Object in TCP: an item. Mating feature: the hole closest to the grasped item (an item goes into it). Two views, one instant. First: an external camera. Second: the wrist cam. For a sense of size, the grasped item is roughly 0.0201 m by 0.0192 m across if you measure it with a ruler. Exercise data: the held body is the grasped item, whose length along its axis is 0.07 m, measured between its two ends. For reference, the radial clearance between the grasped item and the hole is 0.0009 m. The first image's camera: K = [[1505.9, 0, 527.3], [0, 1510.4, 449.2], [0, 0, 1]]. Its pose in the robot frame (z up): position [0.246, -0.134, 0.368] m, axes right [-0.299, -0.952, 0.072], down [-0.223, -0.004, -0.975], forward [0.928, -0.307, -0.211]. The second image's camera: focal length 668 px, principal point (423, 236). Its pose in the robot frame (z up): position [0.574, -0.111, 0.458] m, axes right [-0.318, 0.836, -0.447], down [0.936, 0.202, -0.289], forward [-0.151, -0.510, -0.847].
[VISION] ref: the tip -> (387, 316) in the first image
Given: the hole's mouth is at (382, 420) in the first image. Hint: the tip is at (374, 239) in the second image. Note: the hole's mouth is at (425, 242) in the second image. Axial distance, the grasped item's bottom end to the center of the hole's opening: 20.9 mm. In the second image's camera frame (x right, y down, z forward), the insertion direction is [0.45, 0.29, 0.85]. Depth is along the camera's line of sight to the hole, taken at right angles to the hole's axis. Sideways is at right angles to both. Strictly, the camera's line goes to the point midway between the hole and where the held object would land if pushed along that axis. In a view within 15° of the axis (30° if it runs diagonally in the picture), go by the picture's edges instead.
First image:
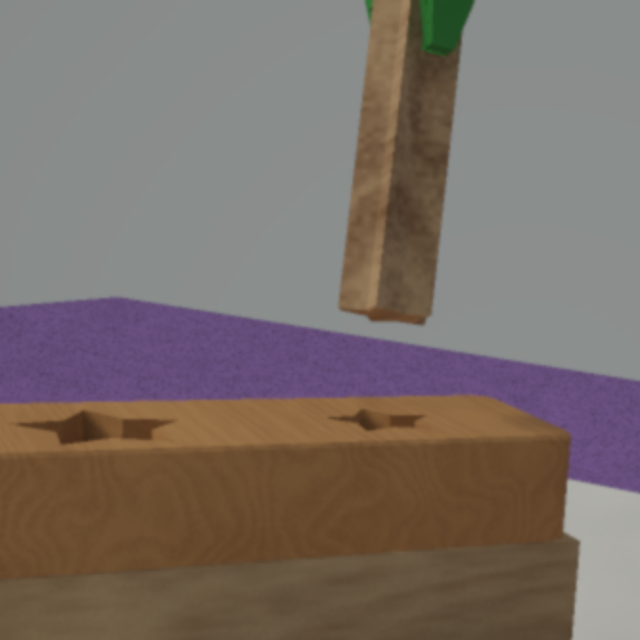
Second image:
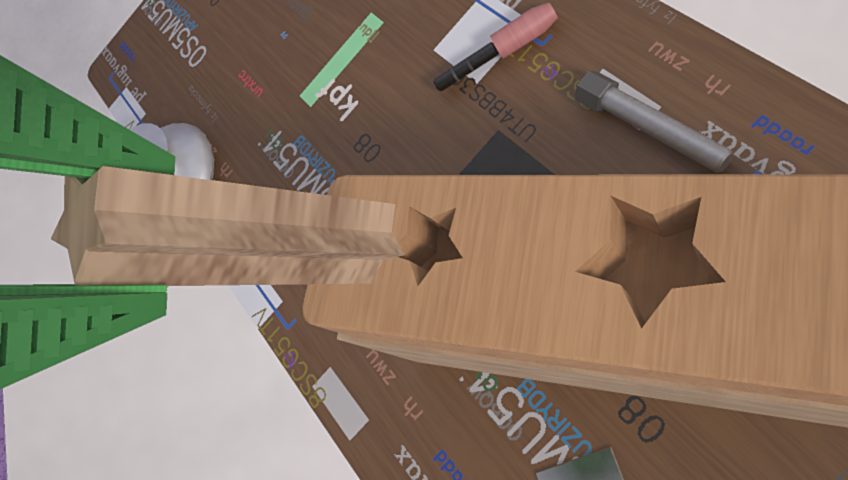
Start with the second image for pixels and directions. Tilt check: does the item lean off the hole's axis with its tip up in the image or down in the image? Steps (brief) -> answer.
Tip at (374, 239)
50 mm back along its center line: (191, 228)
If it were straight, that would be at (232, 159)
The difference has a component of 81.4 px down in the image
At about 5.55 px/mm, that's 81.4 / 5.55 = 14.7 mm
Its tail end leans asin(14.7 / 50) = 17° that way, so its tip points up in the image
=> Up
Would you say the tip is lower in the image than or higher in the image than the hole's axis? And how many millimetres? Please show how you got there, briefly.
Tip at (374, 239), hole at (425, 242)
Gap along the axis ≈ 20.9 mm
Pushed straight in, it lands at (414, 261)
Its miss has a component of 22.8 px down in the image
Scale that way ≈ 3.73 px/mm
Offset = 22.8 / 3.73 = 6.1 mm
=> Lower, 6.1 mm
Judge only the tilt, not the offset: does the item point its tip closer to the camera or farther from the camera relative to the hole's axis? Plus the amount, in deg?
Closer, 3°
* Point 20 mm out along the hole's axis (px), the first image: (387, 325)
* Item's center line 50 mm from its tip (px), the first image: (413, 85)
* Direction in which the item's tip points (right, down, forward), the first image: [-0.10, 0.99, -0.09]
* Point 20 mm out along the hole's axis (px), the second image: (389, 218)
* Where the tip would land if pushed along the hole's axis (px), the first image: (382, 414)
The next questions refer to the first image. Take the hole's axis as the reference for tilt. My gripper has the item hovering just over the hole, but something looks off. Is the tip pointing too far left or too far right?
Too far left.
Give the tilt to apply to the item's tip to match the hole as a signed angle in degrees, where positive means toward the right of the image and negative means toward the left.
+3°
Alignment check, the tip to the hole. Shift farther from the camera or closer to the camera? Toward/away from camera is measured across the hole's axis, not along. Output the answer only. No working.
Closer
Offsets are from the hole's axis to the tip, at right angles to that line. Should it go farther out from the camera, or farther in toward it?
Farther in toward the camera, 6.1 mm.
